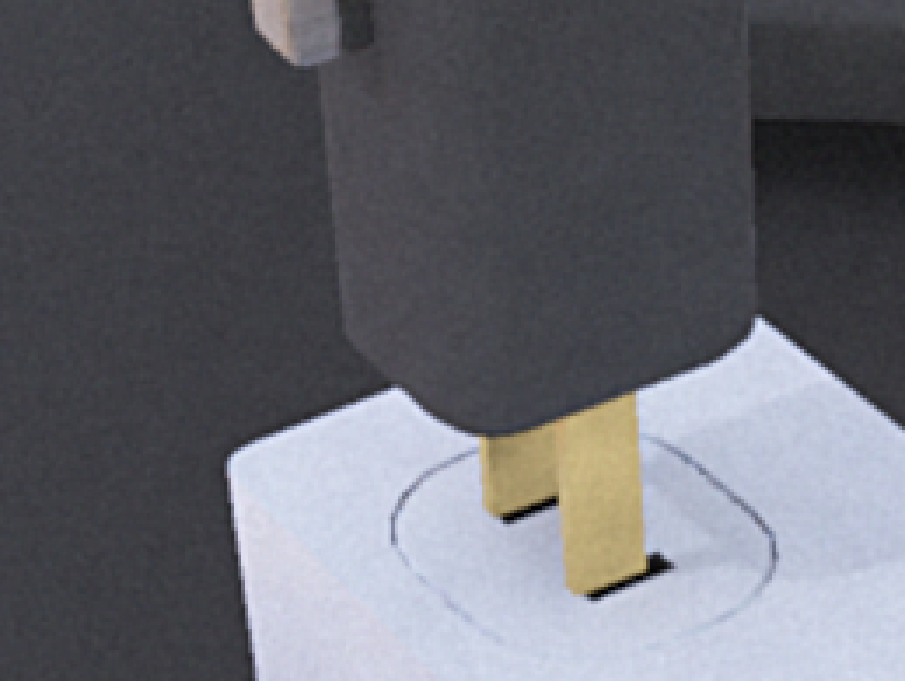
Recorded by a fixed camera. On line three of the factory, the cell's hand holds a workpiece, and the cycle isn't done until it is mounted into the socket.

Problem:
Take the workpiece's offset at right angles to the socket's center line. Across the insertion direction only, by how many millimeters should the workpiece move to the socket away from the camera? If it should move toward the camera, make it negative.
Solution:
+0.8 mm
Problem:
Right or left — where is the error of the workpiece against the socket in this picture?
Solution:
Left
